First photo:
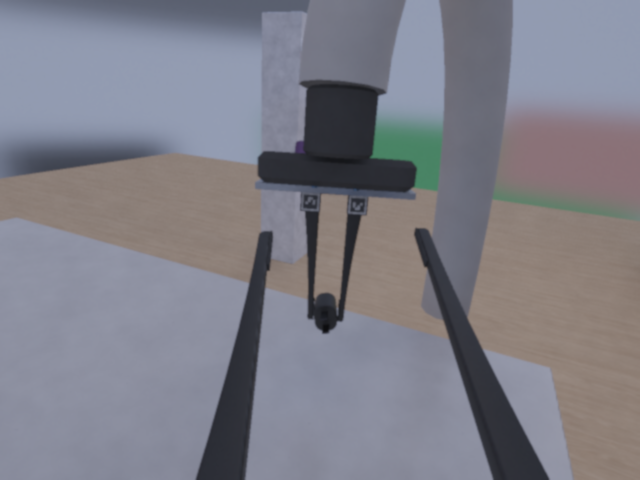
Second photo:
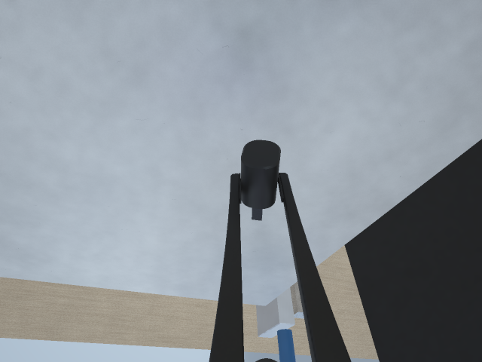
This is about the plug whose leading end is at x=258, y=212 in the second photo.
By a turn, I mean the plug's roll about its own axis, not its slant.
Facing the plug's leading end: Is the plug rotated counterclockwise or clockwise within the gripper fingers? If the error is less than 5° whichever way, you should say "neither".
Counterclockwise
